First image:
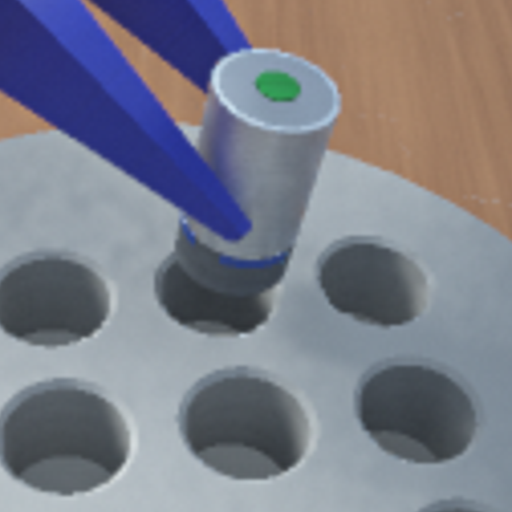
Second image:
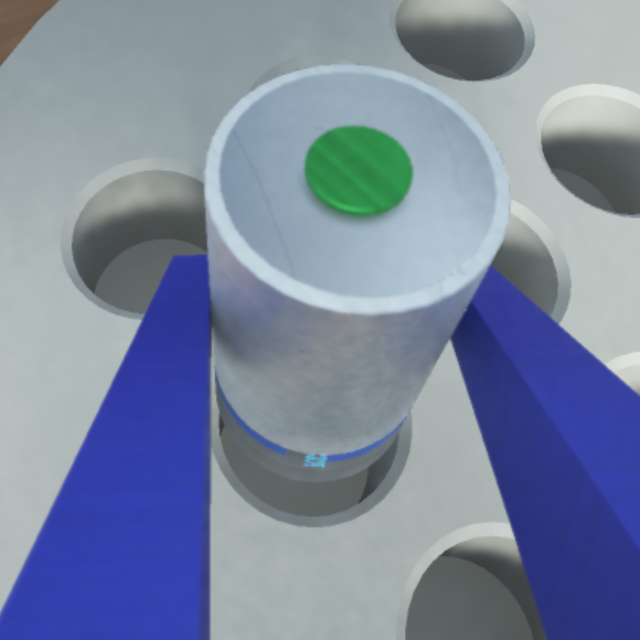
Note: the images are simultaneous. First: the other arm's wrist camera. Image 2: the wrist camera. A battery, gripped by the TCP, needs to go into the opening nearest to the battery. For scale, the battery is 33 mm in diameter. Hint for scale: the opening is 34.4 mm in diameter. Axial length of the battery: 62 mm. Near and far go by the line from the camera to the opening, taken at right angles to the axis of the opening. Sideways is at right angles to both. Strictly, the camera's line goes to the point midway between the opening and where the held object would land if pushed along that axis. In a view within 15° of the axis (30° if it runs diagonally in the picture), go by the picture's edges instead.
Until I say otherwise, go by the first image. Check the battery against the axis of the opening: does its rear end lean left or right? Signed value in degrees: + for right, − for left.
4
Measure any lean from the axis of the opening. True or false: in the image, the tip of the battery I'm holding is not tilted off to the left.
False
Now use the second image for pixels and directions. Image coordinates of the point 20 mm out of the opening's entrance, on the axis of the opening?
(324, 383)
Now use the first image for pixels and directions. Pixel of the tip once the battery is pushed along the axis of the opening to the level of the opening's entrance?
(225, 287)
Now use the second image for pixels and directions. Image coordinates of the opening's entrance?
(310, 415)
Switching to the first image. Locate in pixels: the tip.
(231, 253)
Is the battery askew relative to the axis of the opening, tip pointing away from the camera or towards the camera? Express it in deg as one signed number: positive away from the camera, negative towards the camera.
0
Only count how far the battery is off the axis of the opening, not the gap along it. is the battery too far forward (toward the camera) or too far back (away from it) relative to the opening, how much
too far back, 0.6 mm
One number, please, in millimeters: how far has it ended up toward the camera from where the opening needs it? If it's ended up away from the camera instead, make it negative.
-0.6 mm
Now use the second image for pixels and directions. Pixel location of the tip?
(311, 383)
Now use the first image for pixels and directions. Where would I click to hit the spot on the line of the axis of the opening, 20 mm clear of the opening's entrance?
(225, 239)
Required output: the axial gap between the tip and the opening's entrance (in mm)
14.3
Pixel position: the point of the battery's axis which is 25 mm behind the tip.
(248, 190)
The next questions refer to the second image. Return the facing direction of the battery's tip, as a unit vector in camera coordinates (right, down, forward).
[-0.04, 0.58, 0.81]
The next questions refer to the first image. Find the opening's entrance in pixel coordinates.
(218, 287)
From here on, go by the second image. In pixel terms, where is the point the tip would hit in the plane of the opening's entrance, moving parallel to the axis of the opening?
(302, 406)
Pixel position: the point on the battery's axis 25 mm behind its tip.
(325, 319)
